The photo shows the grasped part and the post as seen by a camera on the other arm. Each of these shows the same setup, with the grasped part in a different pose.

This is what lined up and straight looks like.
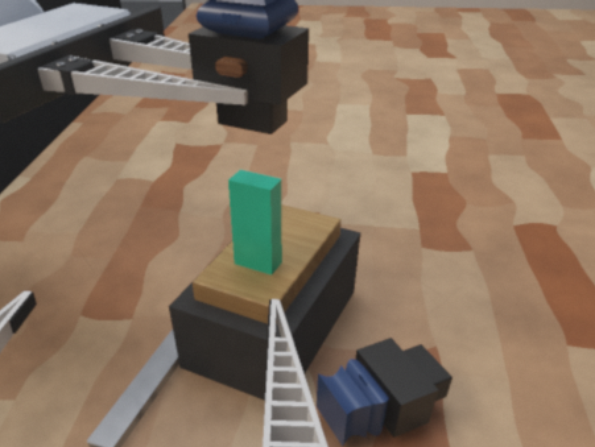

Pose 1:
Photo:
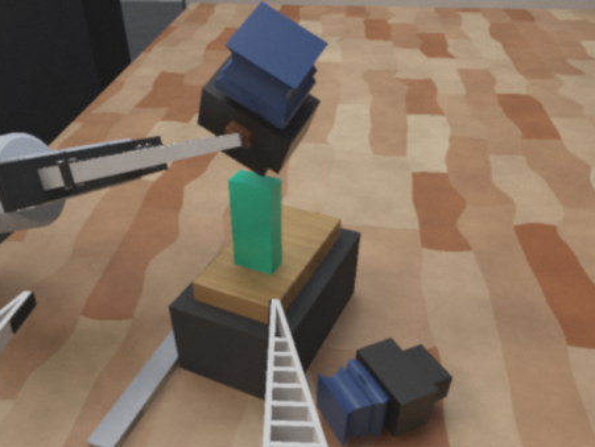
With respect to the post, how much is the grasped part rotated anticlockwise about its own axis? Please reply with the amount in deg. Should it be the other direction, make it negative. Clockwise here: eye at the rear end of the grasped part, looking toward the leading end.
1

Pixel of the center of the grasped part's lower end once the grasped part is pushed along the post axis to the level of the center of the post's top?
(247, 177)

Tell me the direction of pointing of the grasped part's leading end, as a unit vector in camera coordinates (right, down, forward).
[-0.22, 0.31, 0.92]

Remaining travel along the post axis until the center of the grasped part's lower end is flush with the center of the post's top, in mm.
15.1 mm

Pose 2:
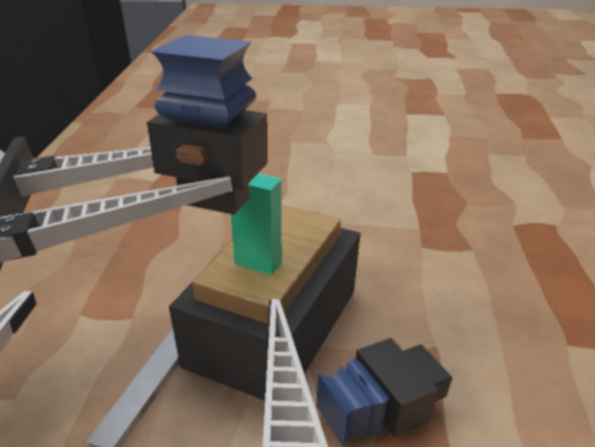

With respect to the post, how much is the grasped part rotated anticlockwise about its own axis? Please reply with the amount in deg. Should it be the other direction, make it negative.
5

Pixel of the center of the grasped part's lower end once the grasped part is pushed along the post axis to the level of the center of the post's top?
(214, 204)

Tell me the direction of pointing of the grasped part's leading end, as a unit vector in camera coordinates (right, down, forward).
[0.00, 0.77, 0.64]

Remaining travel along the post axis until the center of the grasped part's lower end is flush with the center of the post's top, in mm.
1.8 mm

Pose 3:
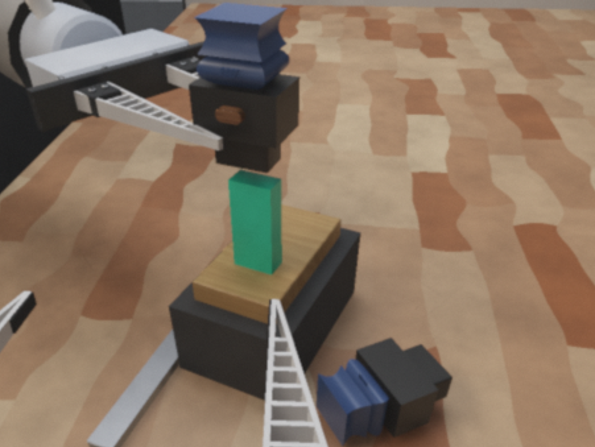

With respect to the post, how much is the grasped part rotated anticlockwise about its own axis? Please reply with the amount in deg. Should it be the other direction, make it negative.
3

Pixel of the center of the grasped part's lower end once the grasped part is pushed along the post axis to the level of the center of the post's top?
(249, 173)

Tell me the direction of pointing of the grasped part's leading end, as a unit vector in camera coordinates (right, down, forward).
[0.01, 0.74, 0.67]

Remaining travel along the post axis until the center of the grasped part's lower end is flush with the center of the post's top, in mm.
7.1 mm
